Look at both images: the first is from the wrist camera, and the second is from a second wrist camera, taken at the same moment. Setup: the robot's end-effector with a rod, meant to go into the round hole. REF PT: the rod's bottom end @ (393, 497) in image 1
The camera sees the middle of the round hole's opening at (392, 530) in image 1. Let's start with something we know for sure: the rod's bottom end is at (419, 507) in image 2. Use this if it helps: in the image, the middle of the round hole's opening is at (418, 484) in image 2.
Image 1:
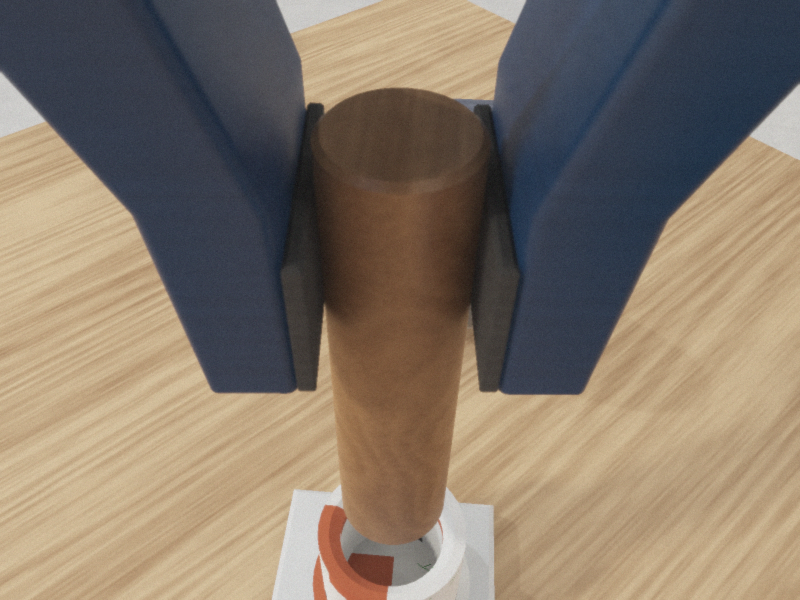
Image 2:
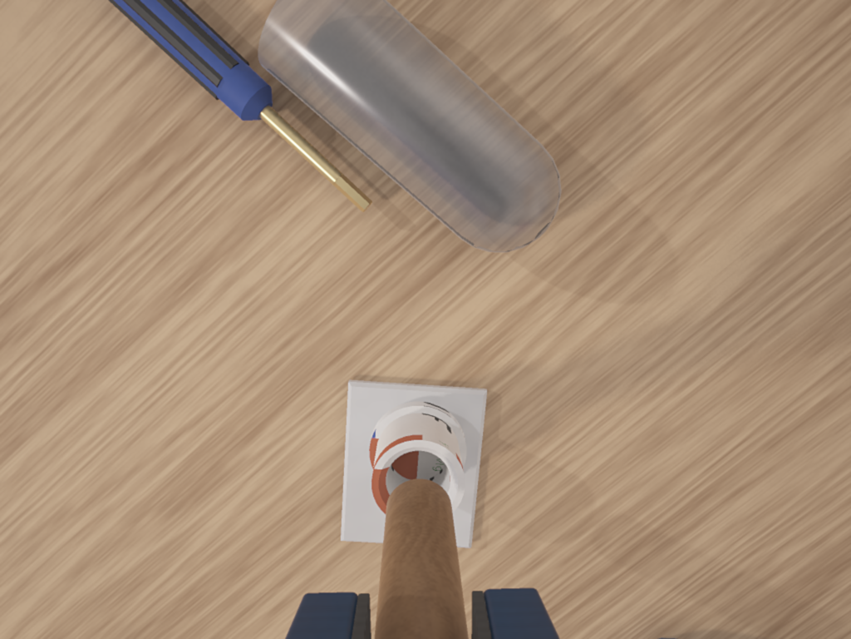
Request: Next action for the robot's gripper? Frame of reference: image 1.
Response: It's lined up and straight, so guide it straight in.
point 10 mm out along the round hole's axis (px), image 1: (392, 498)
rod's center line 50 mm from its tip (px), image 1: (398, 233)
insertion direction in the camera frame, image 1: [-0.01, 0.69, 0.72]
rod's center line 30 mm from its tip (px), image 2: (420, 606)
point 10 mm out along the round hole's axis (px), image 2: (418, 506)
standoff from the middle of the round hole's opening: 10 mm
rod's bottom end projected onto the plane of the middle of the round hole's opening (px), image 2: (418, 484)
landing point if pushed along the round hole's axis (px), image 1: (392, 530)
